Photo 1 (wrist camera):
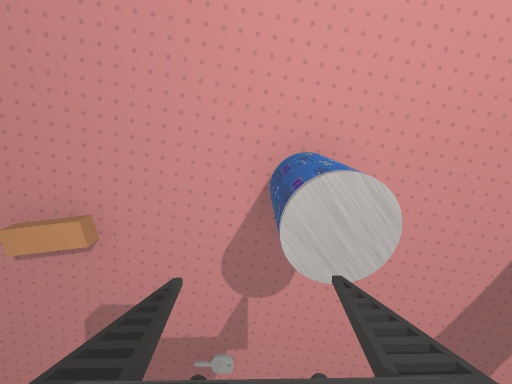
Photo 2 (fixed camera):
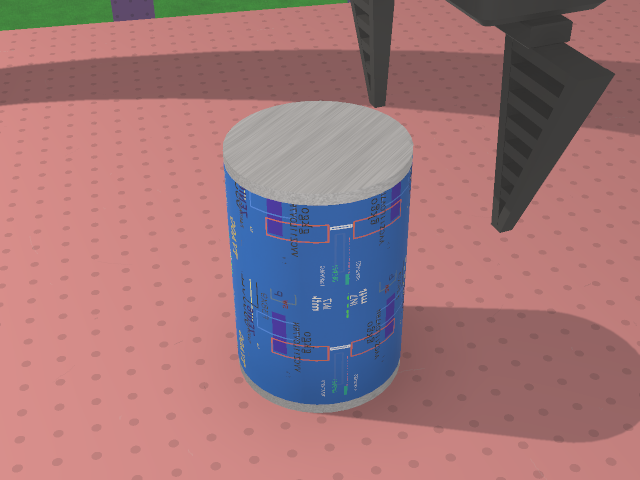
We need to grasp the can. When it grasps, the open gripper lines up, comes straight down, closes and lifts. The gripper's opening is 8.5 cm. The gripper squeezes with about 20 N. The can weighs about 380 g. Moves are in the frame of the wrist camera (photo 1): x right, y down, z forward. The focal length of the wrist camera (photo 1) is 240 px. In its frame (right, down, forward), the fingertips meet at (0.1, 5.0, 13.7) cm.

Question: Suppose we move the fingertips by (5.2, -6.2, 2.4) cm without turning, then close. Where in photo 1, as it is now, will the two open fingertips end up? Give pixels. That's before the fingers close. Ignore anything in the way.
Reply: (270, 174) and (398, 172)

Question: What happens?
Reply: It slips out as the fingers close.

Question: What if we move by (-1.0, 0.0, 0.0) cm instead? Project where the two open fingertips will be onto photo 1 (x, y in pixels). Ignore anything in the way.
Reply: (164, 280) and (313, 278)

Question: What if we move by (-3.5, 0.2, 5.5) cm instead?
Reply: (160, 257) and (266, 256)
